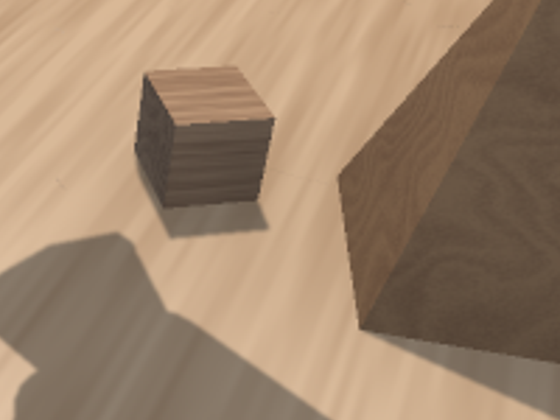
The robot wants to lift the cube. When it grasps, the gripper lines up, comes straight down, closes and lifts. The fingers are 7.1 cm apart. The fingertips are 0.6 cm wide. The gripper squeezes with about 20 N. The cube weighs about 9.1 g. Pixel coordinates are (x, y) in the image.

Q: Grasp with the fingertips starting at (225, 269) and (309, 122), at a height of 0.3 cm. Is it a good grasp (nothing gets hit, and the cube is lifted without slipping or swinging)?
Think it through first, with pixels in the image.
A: Way in: clear.
The fingers overlap it by 2.2 cm from their tips.
They only catch its edge, so the first finger pushes it aside.
Answer: No.
